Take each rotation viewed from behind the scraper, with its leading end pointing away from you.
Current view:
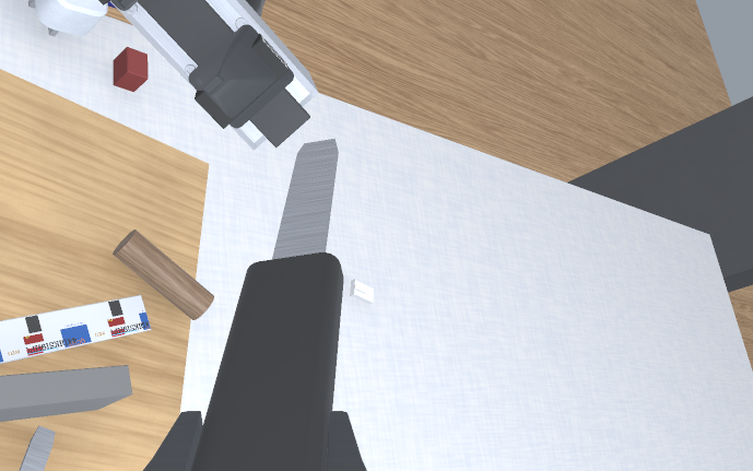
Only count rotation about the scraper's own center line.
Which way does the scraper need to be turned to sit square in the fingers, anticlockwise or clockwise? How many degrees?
clockwise, 10 degrees

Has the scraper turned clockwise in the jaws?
no
